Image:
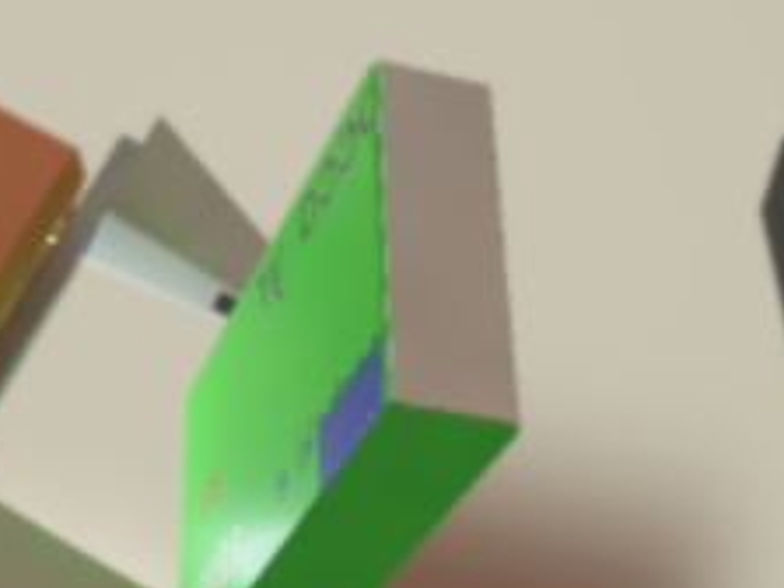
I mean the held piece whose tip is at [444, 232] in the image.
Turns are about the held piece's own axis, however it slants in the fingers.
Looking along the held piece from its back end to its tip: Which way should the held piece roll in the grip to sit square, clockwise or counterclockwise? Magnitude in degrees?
counterclockwise, 21°
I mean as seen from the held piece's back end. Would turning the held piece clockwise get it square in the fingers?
no
